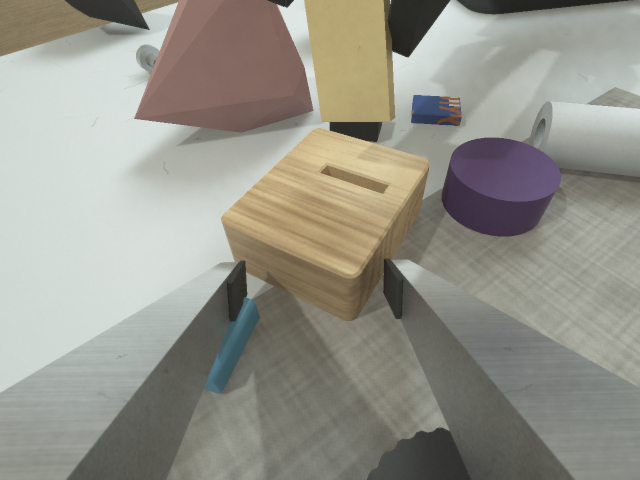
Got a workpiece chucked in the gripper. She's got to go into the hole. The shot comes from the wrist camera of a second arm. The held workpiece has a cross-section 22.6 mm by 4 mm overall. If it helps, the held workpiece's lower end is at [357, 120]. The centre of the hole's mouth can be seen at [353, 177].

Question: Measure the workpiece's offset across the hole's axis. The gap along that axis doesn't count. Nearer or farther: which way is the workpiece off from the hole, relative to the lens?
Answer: Farther

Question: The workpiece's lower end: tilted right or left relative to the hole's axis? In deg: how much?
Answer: right, 8°

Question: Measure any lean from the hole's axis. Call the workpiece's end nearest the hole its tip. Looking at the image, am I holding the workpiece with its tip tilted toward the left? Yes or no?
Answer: No

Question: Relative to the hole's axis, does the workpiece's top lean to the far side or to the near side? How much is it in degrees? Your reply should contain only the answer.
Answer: far side, 16°

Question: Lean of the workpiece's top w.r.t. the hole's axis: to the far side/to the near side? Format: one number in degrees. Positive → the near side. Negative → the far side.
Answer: -16

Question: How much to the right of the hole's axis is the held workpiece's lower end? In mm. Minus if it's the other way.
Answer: 0.5

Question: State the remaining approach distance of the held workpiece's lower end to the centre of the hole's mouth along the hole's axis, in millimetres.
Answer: 20.9 mm

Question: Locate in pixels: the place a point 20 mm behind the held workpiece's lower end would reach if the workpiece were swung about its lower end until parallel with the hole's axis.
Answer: [359, 51]

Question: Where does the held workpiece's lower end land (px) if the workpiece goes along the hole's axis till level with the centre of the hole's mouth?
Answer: [355, 175]
